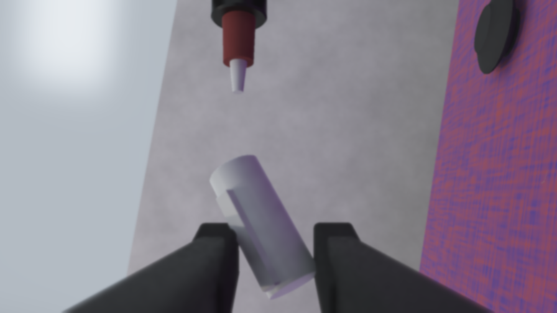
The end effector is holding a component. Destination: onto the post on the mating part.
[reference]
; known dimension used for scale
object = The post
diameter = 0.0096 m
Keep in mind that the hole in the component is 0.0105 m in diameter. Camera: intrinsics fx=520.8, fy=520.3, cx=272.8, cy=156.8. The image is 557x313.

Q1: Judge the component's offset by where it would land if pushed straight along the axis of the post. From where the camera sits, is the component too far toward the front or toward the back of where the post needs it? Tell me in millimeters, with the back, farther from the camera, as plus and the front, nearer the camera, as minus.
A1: -2 mm

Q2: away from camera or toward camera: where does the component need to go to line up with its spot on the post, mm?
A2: away from camera, 2 mm

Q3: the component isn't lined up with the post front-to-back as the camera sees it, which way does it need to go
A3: back, away from the camera

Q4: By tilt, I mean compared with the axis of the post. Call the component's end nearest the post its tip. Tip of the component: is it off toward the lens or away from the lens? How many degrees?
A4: Away from the lens, 11.6°

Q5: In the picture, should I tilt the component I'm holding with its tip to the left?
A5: No

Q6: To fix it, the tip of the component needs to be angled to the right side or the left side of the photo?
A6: It needs to be angled to the right side.

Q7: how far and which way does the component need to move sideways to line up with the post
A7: 1 mm right
